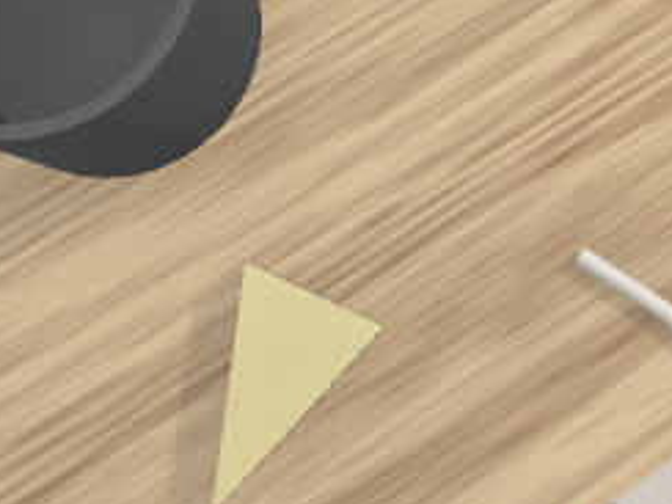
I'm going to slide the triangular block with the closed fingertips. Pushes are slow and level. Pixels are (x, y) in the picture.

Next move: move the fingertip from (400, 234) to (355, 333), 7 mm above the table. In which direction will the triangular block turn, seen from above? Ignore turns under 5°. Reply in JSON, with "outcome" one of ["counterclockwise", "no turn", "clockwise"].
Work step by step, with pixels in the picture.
In the picture, it goes mostly down.
The center of mass is at (284, 365).
The push's line passes right of the center of mass.
Pushing down, right of the center of mass, turns it clockwise.
Answer: {"outcome": "clockwise"}
